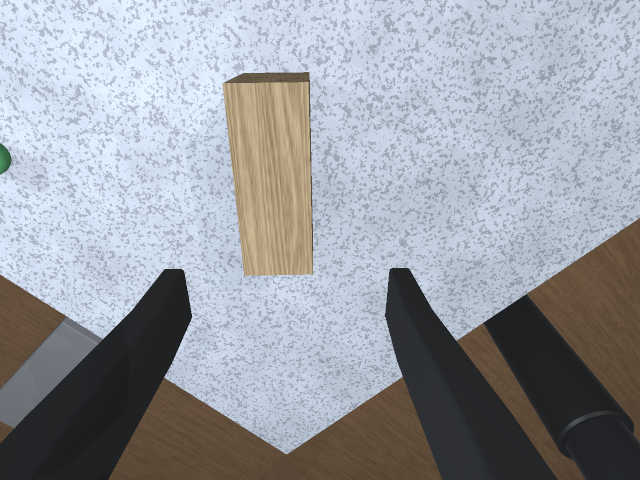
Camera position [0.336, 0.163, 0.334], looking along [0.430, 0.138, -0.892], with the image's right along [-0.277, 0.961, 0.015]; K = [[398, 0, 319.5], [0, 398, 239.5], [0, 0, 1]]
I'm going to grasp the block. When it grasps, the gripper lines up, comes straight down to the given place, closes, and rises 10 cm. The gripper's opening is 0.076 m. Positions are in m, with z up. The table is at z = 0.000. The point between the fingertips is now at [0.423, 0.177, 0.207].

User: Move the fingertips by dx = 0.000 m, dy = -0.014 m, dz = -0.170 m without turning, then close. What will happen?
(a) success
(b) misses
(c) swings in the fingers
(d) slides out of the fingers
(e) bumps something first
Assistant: a

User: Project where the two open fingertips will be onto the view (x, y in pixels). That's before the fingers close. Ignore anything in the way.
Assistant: [233, 162] and [333, 161]

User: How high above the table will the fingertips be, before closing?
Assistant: 0.037 m
